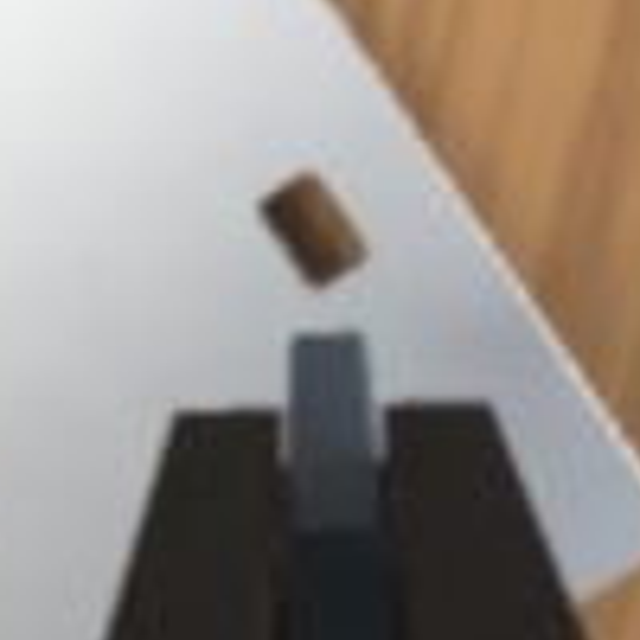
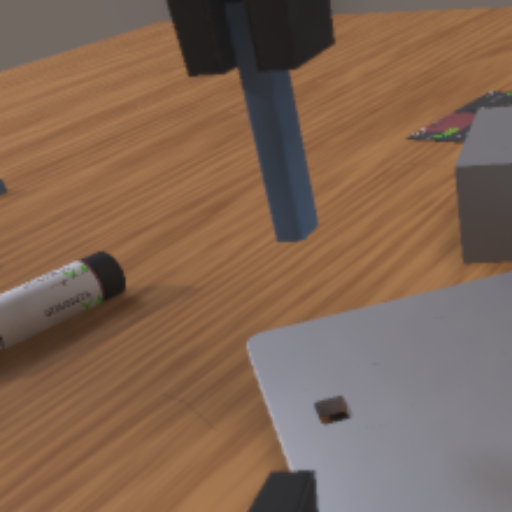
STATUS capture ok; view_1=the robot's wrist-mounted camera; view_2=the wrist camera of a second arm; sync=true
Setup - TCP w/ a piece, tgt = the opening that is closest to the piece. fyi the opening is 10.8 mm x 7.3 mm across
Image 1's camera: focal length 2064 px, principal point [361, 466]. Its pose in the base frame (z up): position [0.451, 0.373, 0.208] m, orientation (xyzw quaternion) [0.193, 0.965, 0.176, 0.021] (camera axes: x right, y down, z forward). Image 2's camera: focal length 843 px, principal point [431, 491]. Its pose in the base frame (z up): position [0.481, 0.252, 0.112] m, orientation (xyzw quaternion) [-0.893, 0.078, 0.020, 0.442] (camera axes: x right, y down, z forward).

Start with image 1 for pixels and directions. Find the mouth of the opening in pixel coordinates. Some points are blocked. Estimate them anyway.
[312, 231]

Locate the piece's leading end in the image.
[329, 389]

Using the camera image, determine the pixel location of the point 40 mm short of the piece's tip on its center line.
[339, 594]

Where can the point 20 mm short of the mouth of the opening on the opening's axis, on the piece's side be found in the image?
[314, 286]

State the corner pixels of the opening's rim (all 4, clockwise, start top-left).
[249, 207], [312, 164], [375, 255], [313, 296]

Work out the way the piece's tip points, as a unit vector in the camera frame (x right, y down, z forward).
[-0.03, -0.35, 0.94]

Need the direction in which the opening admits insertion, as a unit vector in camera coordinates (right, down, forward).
[-0.03, -0.35, 0.94]

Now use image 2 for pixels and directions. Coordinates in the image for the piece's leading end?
[297, 232]

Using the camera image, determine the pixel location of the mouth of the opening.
[333, 409]

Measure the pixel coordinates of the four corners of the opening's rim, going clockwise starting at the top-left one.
[312, 402], [342, 394], [354, 417], [322, 425]

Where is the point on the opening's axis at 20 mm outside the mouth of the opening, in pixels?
[316, 330]

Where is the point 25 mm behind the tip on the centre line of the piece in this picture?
[270, 99]

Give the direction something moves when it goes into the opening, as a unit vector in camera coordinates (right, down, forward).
[0.11, 0.79, 0.61]

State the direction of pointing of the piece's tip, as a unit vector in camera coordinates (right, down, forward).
[0.11, 0.79, 0.61]

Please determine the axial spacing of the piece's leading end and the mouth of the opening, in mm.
40.3 mm

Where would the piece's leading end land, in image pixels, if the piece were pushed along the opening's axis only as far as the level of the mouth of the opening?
[333, 402]

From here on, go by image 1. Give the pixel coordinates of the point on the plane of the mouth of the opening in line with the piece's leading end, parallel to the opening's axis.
[324, 260]

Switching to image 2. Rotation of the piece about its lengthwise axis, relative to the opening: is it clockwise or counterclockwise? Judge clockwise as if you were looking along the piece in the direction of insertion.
clockwise

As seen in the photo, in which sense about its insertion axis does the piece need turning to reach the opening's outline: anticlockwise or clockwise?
anticlockwise

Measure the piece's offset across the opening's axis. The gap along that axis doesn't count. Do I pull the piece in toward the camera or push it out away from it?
Pull it in toward the camera, 3.1 mm.

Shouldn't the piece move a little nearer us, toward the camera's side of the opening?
Yes

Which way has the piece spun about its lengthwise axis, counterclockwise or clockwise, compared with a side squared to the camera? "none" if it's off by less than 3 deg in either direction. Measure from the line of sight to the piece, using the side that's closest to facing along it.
clockwise

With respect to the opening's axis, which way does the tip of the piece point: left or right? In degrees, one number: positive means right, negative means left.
0

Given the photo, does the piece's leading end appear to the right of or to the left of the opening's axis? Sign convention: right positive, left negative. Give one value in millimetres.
0.3

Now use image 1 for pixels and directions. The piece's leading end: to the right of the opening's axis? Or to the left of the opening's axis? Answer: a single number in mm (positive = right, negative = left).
1.1

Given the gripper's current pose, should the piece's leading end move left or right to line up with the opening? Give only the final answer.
left
